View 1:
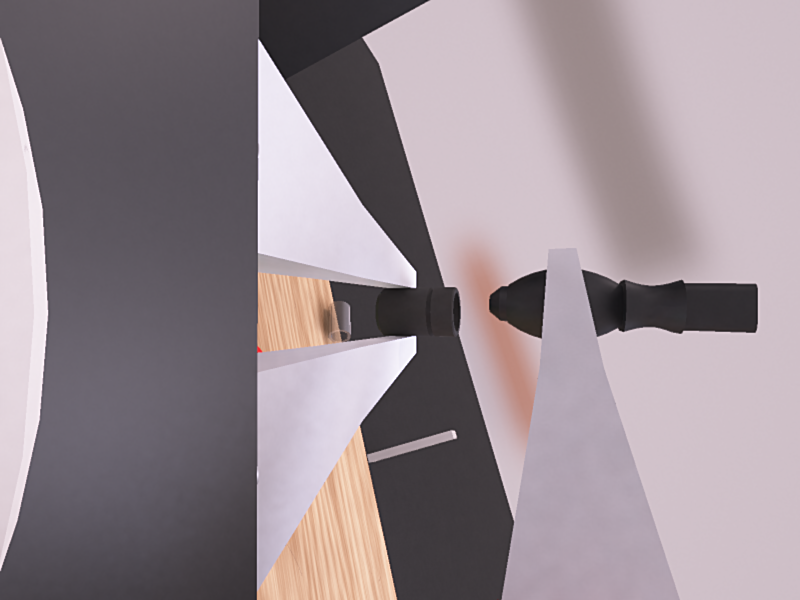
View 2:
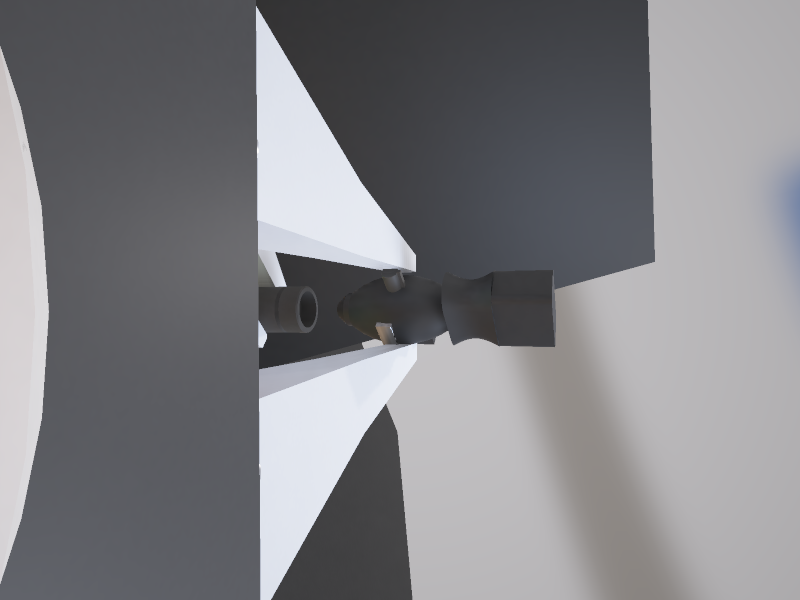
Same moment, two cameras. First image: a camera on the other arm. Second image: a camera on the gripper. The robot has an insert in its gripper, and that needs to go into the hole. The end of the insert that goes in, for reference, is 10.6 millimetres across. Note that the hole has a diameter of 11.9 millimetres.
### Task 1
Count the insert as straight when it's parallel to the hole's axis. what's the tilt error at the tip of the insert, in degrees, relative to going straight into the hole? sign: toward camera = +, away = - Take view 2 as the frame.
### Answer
-2°

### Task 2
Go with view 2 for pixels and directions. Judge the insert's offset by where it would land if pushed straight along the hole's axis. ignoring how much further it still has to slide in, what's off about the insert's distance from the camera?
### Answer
it's too far
